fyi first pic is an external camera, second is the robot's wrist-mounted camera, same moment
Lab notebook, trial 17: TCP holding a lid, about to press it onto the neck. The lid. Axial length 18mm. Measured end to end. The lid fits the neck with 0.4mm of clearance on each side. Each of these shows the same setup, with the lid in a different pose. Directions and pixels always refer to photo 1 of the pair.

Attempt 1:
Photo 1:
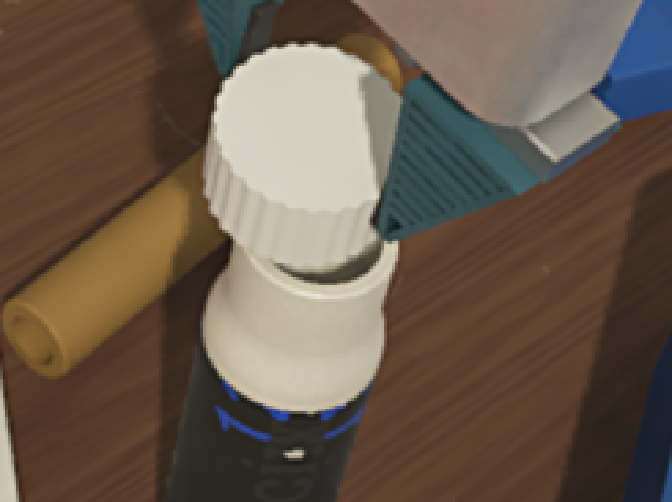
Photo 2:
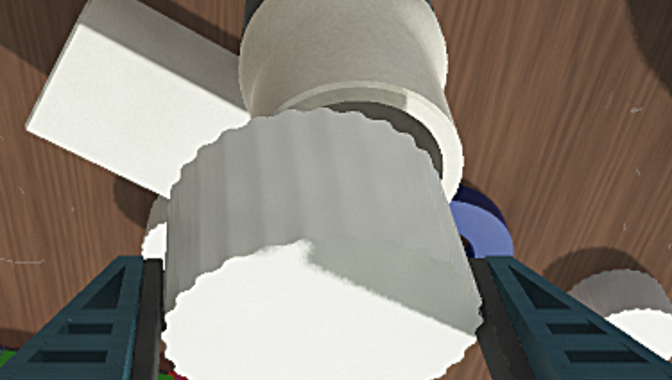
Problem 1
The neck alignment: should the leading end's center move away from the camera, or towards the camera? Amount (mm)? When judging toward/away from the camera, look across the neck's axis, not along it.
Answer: Towards, 3 mm
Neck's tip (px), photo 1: (319, 232)
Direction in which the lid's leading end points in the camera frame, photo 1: [-0.09, 0.63, 0.77]

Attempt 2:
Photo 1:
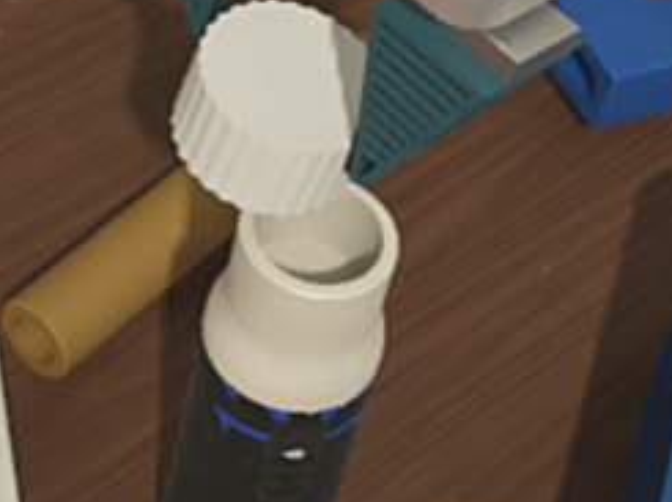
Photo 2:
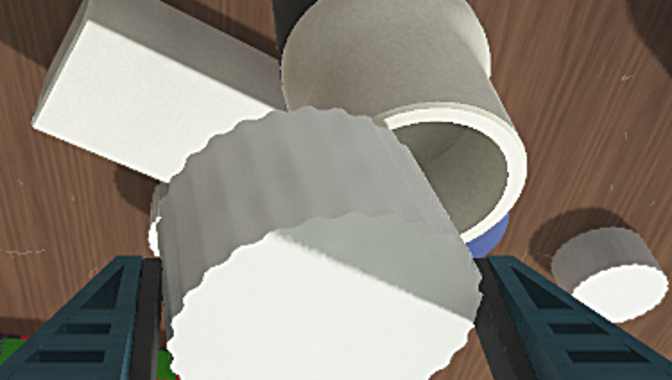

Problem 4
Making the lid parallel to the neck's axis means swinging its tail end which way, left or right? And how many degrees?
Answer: Left, 8.4 degrees

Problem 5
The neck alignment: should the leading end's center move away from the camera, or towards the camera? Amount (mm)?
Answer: Towards, 12 mm
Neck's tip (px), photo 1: (319, 232)
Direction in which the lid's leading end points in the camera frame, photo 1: [-0.25, 0.67, 0.70]

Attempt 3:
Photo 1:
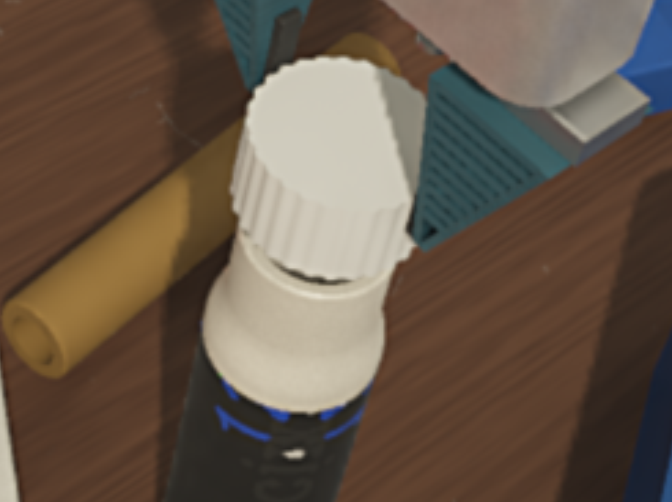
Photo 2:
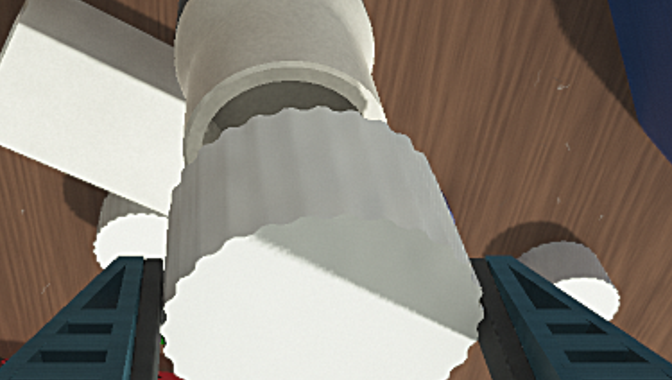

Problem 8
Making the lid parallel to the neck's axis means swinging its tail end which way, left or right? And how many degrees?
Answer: Left, 0.5 degrees

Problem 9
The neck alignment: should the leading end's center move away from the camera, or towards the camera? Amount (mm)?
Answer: Away, 2 mm
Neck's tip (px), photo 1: (319, 232)
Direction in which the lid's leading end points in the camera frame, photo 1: [-0.12, 0.72, 0.68]

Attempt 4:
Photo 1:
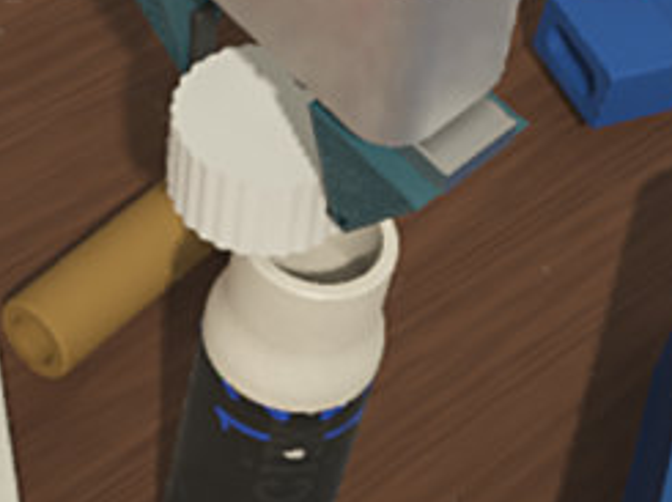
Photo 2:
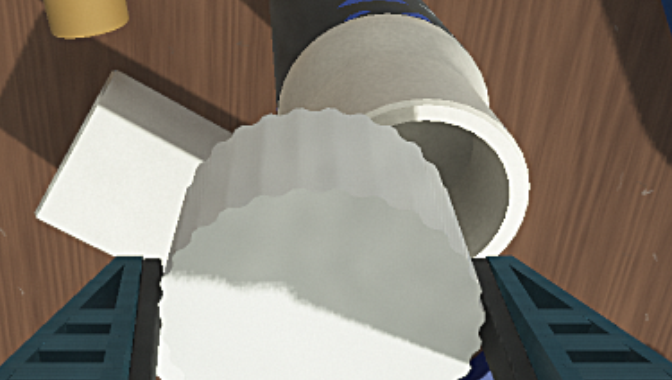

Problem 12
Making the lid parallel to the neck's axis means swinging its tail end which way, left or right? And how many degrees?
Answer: Right, 4.1 degrees

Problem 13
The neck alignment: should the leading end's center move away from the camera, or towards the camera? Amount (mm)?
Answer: Towards, 6 mm
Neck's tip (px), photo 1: (319, 232)
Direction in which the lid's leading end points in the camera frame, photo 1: [-0.05, 0.75, 0.66]

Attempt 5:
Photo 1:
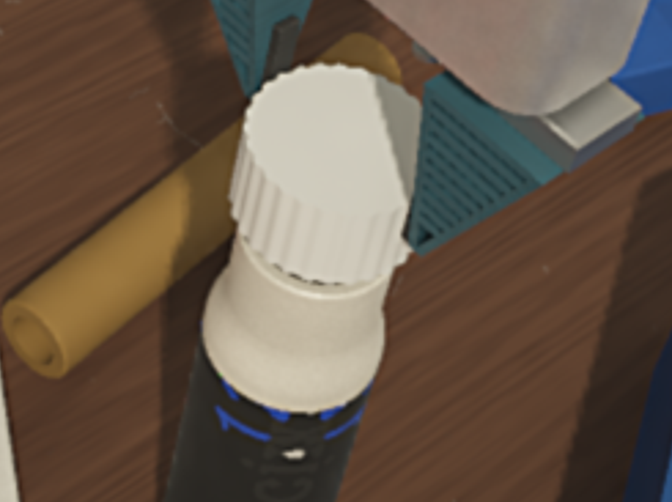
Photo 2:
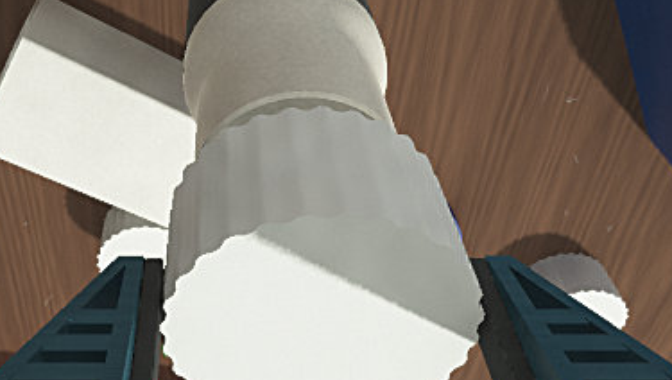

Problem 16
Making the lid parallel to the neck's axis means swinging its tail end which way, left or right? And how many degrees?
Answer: 0.0 degrees

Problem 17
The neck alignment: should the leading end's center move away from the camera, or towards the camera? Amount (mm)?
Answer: 0 mm
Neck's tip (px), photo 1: (319, 232)
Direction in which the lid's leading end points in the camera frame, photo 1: [-0.12, 0.73, 0.67]
